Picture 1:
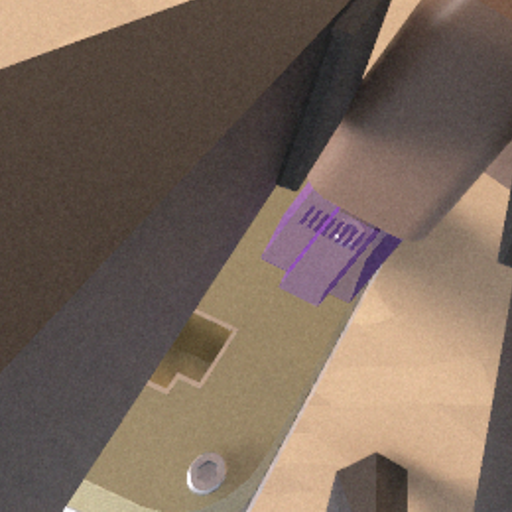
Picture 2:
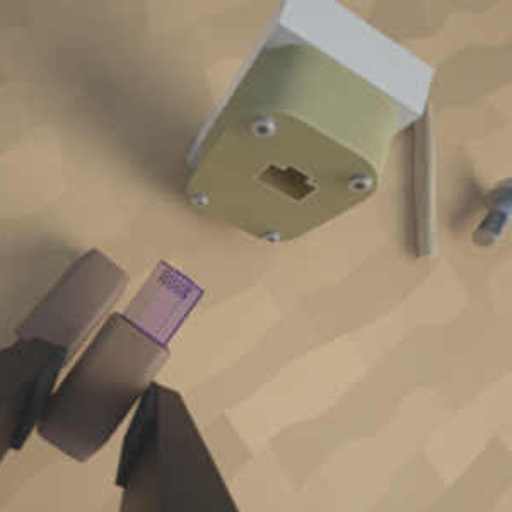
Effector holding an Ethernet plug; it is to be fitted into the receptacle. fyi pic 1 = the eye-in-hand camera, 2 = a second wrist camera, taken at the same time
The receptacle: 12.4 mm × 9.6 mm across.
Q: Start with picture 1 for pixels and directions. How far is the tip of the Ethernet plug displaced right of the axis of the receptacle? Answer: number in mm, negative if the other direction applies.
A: 14.8
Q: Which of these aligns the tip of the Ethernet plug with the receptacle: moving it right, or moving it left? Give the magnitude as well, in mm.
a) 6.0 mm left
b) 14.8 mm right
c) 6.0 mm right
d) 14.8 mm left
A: d
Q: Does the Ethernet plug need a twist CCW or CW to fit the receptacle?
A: It needs a 6° twist CW.
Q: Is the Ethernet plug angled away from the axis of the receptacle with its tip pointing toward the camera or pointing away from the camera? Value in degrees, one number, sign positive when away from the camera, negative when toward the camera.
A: -10
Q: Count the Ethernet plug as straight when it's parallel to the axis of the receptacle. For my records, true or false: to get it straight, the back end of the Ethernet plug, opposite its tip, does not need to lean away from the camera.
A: True
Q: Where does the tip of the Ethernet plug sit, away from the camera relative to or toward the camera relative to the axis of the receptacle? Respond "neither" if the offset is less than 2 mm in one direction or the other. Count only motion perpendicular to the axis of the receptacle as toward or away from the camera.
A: Toward
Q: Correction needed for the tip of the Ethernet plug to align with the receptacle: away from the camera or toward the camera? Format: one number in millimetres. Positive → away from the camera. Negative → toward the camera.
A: 2.5
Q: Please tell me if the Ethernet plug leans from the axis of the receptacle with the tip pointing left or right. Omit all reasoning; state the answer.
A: Left
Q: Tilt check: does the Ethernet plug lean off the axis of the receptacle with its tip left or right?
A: Left
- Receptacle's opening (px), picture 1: x=176, y=337
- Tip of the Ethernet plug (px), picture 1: x=314, y=260
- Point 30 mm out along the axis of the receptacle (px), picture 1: x=184, y=235
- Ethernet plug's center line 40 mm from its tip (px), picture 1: x=493, y=35
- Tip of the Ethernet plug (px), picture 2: x=182, y=276
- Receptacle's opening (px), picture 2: x=285, y=183
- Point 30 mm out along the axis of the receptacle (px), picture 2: x=246, y=298
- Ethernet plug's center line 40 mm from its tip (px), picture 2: x=77, y=421
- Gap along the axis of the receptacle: 30.4 mm
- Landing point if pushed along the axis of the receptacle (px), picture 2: x=225, y=161
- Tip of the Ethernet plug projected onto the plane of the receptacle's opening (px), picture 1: x=285, y=356
